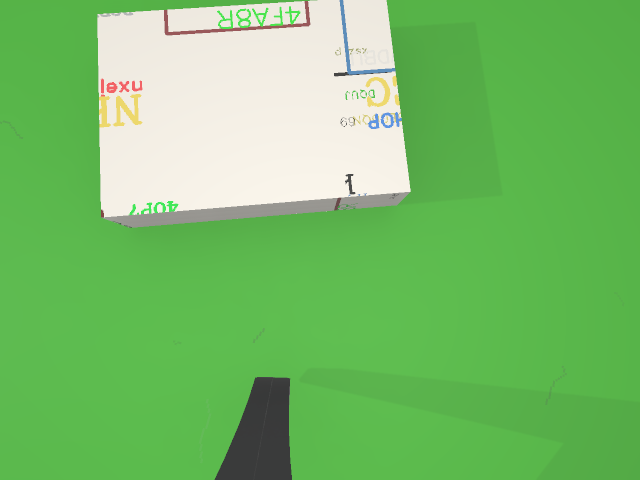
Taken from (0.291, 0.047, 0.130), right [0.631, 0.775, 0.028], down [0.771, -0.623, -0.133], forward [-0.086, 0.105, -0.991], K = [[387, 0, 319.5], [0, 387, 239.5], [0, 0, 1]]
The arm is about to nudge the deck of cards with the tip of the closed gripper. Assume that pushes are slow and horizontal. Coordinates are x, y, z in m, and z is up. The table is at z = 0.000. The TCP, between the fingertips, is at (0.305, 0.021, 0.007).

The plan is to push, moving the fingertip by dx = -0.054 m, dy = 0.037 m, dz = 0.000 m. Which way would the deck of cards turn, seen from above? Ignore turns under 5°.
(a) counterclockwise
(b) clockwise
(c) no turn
c

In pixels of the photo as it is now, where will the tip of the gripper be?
(258, 174)

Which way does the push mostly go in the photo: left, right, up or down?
up

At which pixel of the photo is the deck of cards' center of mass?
(254, 114)

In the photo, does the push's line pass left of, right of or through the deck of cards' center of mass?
Through it

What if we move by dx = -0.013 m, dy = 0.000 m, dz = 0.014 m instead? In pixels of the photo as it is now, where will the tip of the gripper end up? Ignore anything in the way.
(238, 355)

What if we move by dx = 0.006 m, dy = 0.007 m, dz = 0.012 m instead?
(301, 393)

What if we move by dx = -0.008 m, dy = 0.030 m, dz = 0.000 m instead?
(334, 298)

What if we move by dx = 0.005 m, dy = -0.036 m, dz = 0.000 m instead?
(187, 477)
